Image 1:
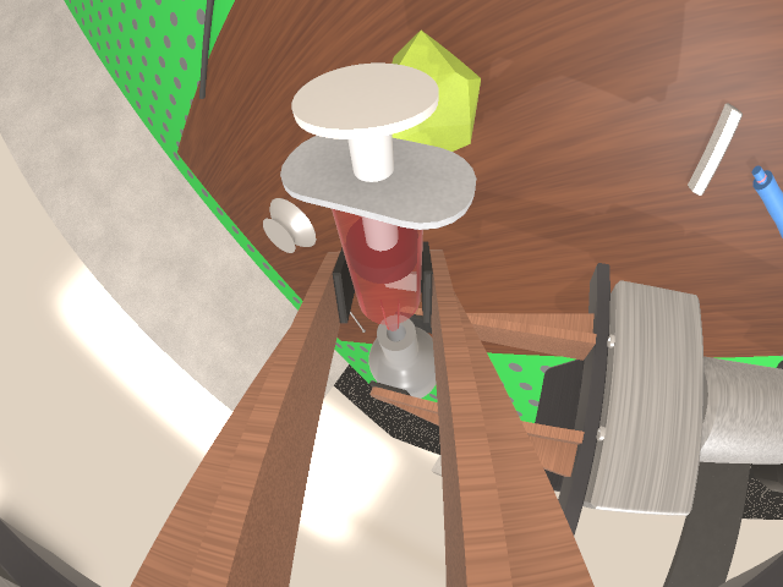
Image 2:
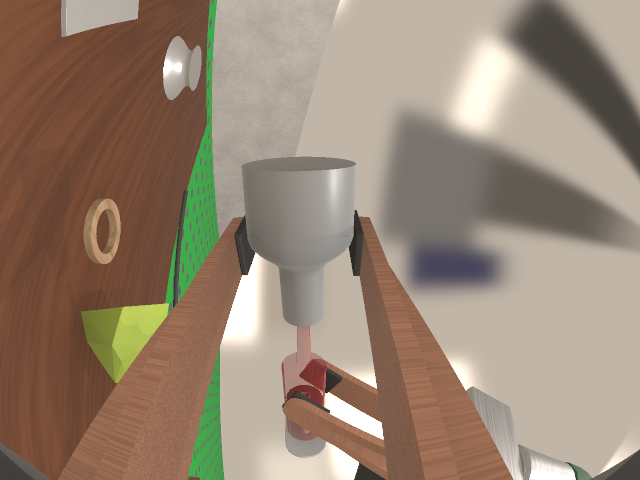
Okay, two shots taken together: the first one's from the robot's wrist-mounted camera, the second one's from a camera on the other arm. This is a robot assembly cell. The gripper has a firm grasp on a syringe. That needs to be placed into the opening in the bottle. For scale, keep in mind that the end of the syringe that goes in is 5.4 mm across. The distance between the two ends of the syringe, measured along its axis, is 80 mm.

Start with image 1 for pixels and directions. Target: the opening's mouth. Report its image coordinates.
(396, 332)
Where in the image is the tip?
(392, 325)
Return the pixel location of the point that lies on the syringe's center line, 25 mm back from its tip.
(388, 287)
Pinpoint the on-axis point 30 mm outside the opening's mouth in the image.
(383, 289)
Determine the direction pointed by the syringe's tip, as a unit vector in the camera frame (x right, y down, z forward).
[0.05, 0.48, 0.87]
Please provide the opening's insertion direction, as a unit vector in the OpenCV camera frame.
[0.12, 0.48, 0.87]
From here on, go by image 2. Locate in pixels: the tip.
(303, 325)
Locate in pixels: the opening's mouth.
(303, 313)
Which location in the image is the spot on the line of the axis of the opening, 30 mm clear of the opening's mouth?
(305, 371)
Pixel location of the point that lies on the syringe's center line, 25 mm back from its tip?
(304, 375)
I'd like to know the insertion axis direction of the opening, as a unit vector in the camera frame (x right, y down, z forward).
[0.00, -0.92, -0.39]
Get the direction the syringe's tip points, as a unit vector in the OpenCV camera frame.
[0.02, -0.94, -0.33]
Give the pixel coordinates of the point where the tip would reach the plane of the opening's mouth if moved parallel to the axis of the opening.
(302, 312)
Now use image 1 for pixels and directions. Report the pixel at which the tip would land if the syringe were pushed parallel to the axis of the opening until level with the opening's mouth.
(394, 331)
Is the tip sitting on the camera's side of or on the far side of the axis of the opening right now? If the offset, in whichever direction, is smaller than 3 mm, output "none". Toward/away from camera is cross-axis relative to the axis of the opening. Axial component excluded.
none
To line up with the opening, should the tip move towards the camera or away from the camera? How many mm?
0.4 mm towards
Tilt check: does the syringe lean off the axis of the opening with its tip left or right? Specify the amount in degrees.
4° left
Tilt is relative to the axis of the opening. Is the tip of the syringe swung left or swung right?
It's swung left.
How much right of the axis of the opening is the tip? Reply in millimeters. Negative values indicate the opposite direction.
-0.4
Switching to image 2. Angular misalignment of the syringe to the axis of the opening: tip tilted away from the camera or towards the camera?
away
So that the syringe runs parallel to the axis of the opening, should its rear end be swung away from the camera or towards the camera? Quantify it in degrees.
4° away
